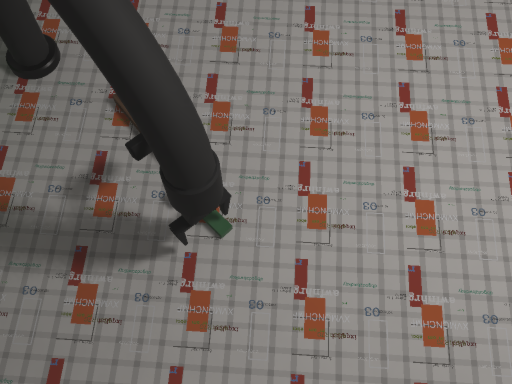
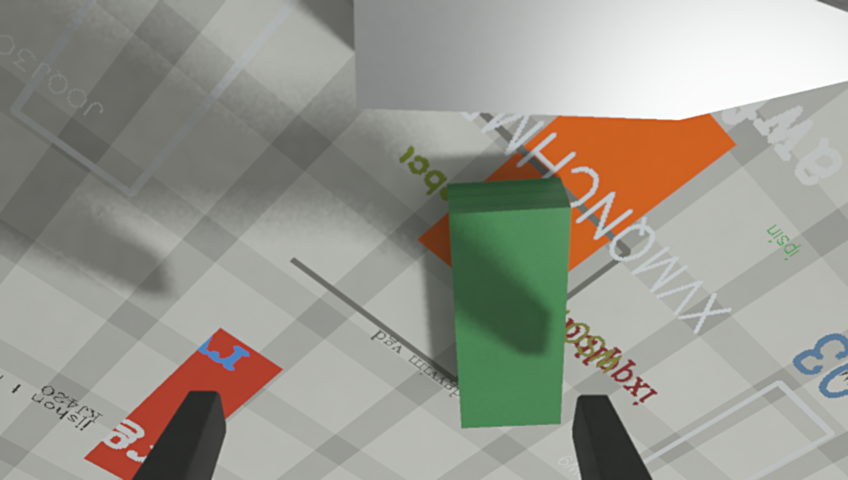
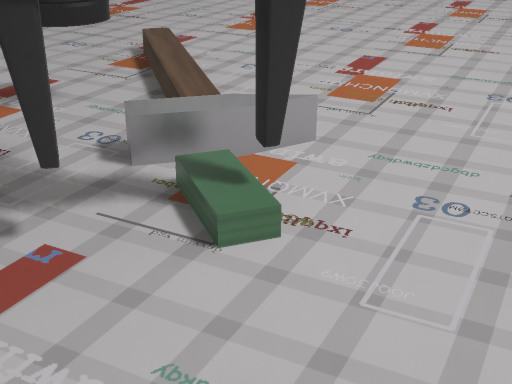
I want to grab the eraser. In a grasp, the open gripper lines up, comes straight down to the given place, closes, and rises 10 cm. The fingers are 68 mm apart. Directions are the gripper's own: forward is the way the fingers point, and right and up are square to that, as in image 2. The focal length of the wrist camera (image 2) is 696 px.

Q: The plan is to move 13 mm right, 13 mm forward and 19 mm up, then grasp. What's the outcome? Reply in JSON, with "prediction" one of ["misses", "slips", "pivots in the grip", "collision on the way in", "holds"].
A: {"prediction": "misses"}

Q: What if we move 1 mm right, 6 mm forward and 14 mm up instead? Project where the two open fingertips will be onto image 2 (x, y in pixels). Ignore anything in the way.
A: [225, 334] and [581, 338]

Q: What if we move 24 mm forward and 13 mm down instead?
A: [257, 373] and [549, 376]
